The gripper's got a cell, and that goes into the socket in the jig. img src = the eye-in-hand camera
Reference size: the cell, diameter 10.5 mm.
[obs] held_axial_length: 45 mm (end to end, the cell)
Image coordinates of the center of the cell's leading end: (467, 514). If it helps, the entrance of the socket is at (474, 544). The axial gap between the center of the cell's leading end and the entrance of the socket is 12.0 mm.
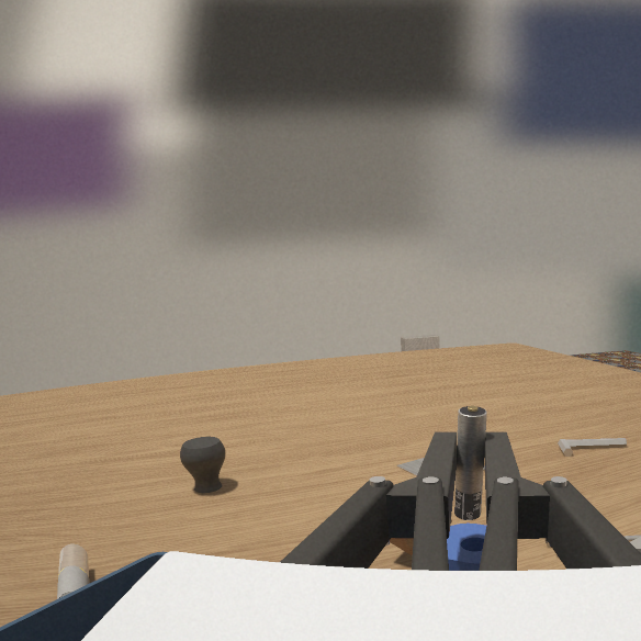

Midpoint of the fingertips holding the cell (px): (470, 448)
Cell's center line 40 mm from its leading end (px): (472, 420)
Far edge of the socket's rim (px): (474, 537)
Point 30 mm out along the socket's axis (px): (474, 475)
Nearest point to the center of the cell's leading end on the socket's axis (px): (474, 517)
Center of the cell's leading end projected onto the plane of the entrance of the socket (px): (467, 540)
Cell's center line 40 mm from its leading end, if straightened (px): (467, 417)
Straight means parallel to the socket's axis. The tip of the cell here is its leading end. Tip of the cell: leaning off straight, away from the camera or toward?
Away
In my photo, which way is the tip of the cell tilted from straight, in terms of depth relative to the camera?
Away from the camera
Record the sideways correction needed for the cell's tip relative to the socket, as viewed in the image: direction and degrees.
Right, 3°
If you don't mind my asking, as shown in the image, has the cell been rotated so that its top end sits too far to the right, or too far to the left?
Its top end sits 3° too far to the right.
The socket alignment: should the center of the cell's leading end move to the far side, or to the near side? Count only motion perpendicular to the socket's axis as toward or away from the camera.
Near side
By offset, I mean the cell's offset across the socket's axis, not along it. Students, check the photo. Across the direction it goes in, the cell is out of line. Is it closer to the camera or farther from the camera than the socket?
Farther
